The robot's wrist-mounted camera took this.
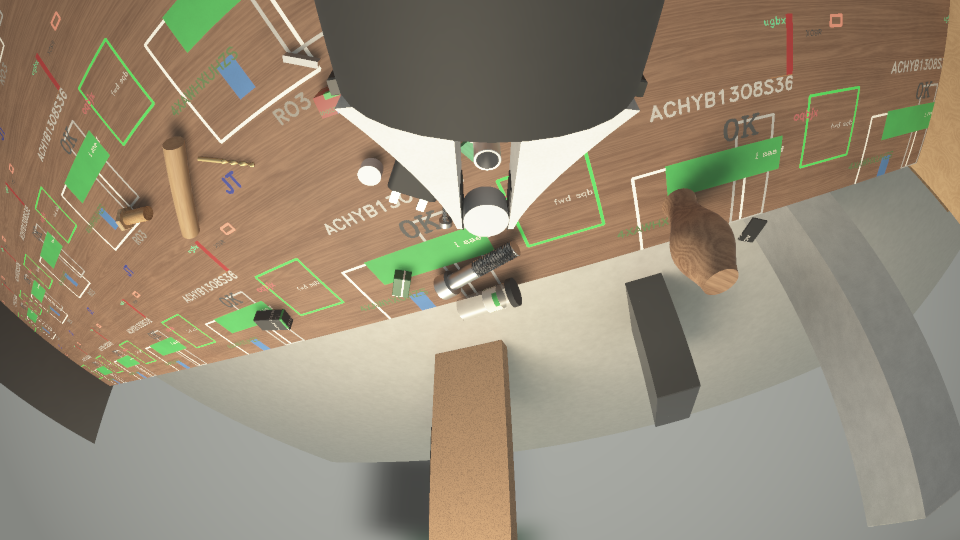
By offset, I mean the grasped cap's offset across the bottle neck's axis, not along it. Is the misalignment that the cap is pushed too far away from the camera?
Yes
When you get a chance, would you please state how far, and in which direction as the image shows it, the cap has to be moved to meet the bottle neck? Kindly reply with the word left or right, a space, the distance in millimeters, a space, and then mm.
right 2 mm
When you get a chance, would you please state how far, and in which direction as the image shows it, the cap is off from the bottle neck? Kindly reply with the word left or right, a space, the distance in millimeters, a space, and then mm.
left 2 mm
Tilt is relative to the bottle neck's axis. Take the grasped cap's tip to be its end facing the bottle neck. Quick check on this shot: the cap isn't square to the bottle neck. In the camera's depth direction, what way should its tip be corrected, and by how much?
Toward the camera, 4°
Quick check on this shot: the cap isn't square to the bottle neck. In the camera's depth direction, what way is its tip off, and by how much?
Away from the camera, 4°
